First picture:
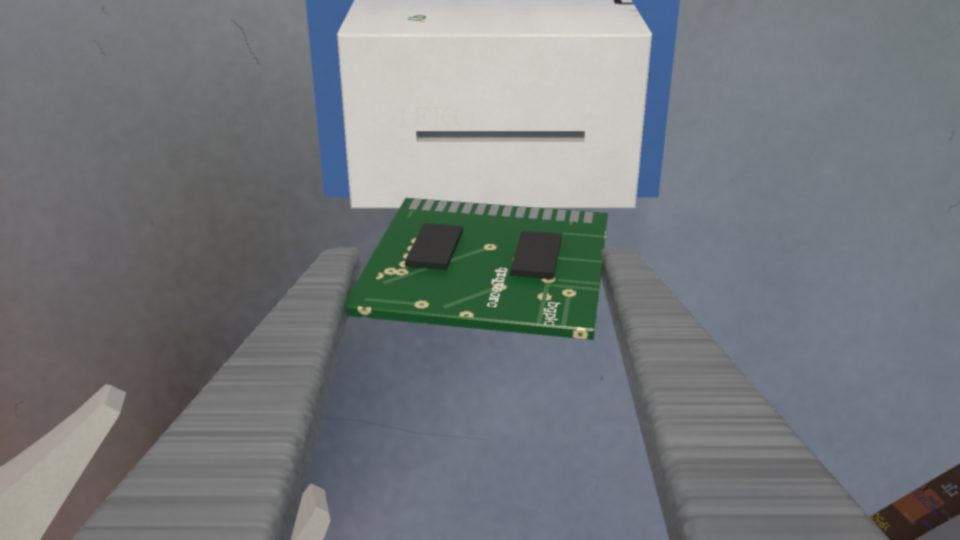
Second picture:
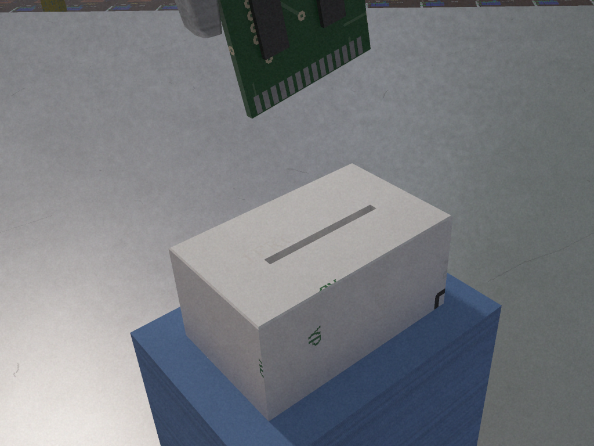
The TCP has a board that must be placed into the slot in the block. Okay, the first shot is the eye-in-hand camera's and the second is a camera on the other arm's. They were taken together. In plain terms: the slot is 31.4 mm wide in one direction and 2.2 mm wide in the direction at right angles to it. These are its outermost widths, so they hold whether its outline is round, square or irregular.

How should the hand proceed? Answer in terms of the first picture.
Tilt the board's tail end 10 degrees to the right, pivoting on its leading end. Shift the board 2.0 mm away from the viewer. Then guide it straight in.
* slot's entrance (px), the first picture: (500, 136)
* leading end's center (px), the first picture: (505, 209)
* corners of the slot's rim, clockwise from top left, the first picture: (416, 130), (585, 130), (584, 141), (416, 141)
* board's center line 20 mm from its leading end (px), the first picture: (482, 274)
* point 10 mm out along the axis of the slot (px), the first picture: (501, 157)
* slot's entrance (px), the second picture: (323, 232)
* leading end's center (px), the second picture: (311, 81)
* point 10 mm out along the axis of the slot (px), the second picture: (321, 195)
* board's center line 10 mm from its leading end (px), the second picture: (302, 34)
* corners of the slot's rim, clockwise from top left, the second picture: (264, 259), (370, 204), (376, 208), (270, 264)
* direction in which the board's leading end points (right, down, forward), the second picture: [0.18, 0.74, 0.65]
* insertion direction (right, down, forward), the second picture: [0.05, 0.82, 0.57]
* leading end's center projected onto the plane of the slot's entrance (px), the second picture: (317, 228)
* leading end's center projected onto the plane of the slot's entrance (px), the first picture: (500, 125)
